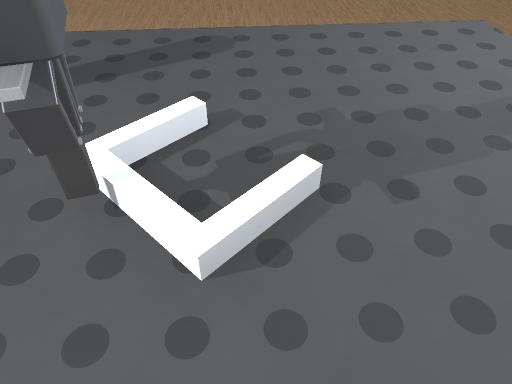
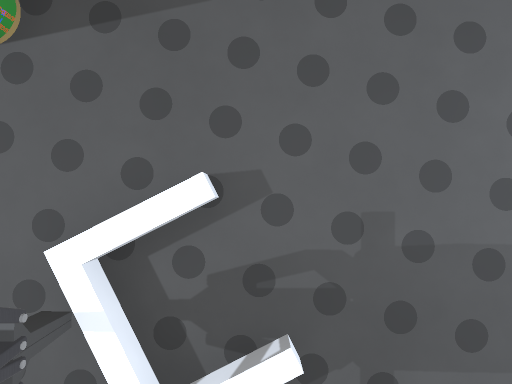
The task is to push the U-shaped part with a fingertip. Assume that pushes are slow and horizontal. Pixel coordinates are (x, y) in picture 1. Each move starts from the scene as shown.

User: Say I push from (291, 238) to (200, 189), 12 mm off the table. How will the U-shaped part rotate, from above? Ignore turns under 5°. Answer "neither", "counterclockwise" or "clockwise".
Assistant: neither

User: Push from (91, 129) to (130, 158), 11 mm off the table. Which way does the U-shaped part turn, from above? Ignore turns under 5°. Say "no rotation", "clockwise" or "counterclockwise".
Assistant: no rotation

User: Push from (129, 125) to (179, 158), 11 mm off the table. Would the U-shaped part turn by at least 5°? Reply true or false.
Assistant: true

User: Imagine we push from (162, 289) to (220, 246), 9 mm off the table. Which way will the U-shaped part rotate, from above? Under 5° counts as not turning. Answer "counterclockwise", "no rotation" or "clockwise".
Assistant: counterclockwise

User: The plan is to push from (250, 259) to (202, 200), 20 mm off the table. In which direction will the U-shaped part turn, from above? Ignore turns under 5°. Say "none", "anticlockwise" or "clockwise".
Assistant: none

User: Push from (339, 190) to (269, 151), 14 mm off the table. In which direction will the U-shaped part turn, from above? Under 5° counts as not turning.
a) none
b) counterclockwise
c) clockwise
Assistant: b
